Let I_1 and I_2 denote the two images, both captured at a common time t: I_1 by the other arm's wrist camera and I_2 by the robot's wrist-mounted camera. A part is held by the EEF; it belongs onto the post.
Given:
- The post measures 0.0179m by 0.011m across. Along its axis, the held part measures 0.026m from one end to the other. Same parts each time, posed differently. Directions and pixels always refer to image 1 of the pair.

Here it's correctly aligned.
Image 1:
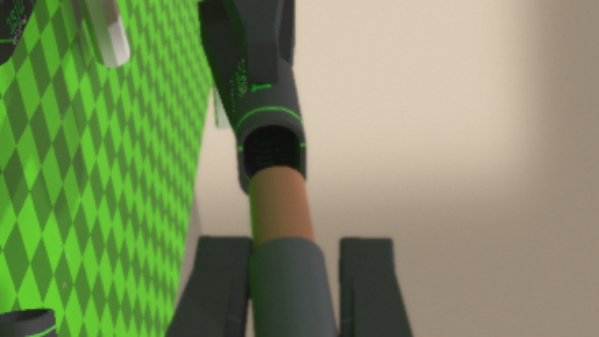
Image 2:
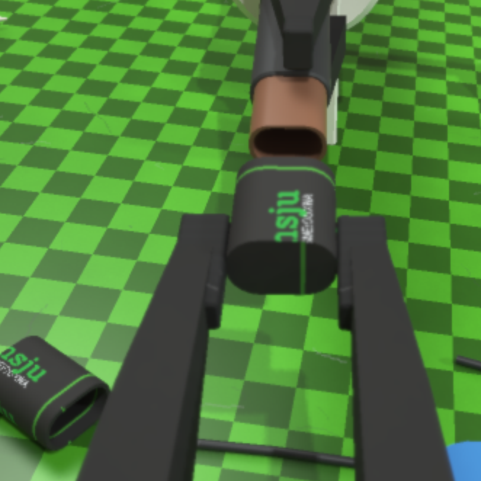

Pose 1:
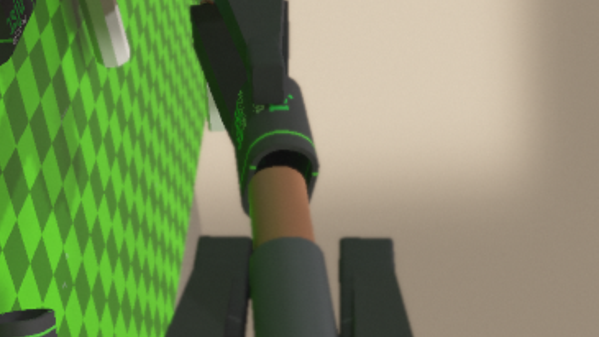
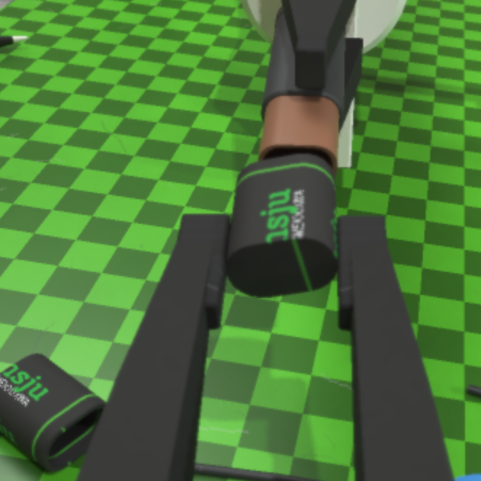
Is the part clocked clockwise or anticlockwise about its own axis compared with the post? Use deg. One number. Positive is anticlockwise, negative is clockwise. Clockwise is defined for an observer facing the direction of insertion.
13
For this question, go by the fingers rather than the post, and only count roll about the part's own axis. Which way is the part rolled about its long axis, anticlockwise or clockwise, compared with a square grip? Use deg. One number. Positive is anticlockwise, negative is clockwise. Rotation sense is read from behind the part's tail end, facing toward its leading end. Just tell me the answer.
13
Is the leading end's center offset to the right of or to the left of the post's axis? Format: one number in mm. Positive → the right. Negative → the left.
1.0
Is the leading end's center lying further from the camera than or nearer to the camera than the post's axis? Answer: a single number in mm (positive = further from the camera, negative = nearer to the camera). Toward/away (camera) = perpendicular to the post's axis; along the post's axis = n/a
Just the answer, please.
2.2
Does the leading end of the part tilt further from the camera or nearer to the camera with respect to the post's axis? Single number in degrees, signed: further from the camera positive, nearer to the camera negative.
2
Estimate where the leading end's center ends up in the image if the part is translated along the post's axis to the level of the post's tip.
(283, 212)
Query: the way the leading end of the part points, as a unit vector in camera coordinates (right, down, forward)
[0.16, 0.67, -0.72]

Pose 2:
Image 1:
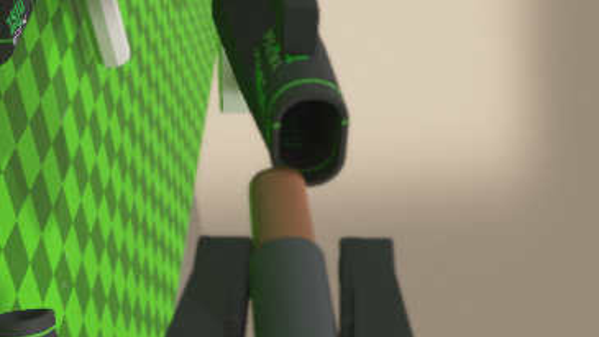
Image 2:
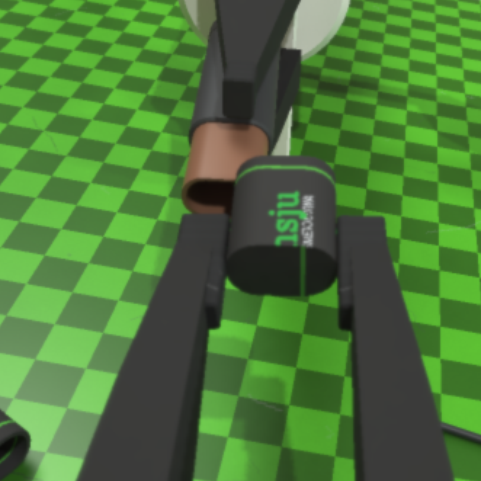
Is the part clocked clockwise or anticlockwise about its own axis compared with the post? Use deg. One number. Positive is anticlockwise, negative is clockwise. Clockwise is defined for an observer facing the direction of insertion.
3
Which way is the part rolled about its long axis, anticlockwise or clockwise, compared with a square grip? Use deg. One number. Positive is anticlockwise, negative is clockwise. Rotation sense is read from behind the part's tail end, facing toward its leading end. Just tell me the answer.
0
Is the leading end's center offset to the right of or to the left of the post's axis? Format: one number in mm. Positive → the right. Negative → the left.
7.9
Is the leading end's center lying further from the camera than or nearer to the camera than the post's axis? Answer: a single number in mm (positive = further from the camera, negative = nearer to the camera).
-12.8
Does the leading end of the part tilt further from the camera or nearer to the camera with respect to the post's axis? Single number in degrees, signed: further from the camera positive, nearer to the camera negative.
0
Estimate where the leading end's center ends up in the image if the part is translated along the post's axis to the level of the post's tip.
(310, 144)
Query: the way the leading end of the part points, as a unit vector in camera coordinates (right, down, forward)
[0.18, 0.65, -0.74]

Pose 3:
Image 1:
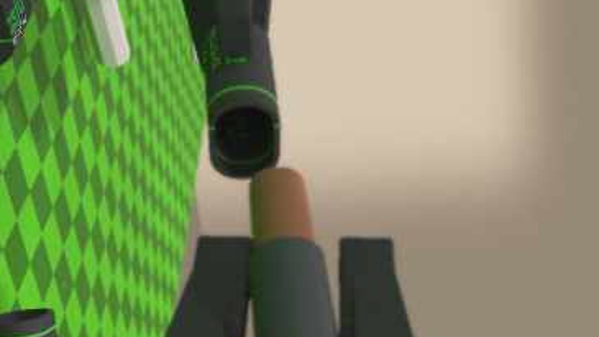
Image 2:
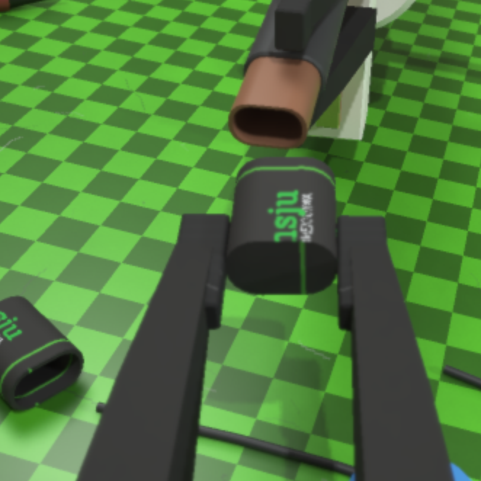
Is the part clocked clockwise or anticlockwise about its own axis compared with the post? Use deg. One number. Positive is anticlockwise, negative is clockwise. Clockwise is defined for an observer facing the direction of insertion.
2
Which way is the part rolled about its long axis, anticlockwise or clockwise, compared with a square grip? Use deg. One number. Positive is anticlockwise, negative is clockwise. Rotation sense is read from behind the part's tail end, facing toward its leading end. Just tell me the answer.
1
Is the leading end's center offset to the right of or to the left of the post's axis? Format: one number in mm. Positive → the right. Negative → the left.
-5.1
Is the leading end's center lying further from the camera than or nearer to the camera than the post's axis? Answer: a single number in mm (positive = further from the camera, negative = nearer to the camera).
-6.6
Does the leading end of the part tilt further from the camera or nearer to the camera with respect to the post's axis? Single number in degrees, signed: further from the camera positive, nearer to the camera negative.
8
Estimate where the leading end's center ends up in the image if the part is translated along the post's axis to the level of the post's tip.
(248, 180)
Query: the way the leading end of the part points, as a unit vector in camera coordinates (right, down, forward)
[0.13, 0.75, -0.65]
